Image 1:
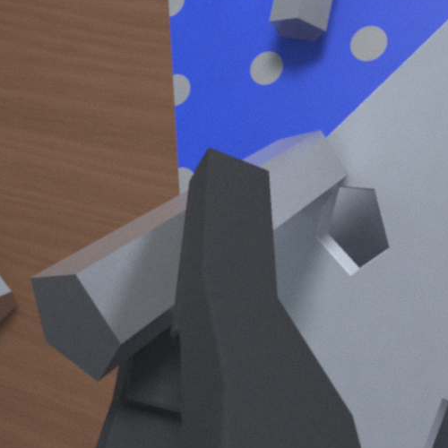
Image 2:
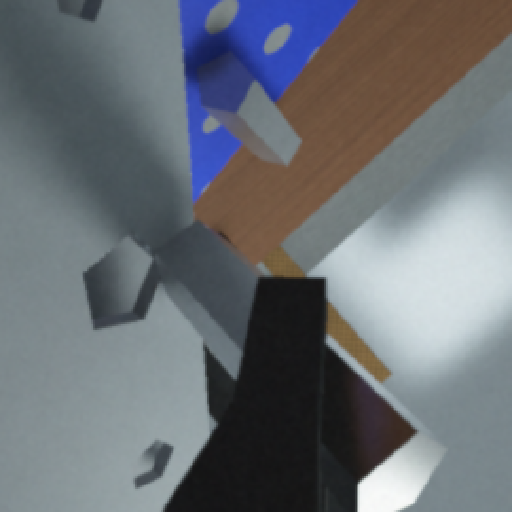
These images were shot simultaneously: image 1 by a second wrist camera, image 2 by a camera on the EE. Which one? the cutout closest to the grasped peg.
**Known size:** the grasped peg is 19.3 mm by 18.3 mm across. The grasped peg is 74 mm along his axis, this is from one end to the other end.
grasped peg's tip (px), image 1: [309, 167]
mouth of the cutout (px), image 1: [350, 227]
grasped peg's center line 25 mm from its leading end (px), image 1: [251, 206]
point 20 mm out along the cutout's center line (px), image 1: [289, 240]
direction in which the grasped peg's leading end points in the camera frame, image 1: [0.56, -0.38, 0.73]
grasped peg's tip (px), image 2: [193, 260]
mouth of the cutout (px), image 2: [125, 284]
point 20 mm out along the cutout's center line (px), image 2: [192, 320]
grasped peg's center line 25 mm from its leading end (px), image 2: [247, 317]
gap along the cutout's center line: 3 mm
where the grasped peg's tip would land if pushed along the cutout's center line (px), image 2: [184, 255]
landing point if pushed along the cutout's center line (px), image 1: [318, 166]
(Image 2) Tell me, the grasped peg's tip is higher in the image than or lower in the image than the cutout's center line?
higher
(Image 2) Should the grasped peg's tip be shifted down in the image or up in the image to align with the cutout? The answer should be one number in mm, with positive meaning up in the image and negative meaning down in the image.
-12
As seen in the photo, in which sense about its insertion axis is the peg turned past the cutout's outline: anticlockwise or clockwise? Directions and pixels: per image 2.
anticlockwise
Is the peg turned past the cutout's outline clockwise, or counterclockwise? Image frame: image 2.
counterclockwise
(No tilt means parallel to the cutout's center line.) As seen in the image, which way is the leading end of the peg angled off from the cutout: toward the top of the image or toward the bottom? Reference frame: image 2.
top
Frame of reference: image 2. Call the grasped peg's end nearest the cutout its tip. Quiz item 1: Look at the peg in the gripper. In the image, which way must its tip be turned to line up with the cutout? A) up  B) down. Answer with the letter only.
B
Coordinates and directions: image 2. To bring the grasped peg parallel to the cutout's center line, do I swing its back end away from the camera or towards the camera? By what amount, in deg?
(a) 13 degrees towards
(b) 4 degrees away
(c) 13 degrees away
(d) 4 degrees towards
c
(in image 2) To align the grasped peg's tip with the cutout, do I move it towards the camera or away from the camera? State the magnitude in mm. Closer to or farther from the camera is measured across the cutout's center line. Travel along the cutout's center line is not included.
12 mm towards
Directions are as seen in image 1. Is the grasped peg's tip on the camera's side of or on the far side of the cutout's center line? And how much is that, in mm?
7 mm to the far side
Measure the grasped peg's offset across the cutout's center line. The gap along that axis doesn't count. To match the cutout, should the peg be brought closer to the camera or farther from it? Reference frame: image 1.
Closer
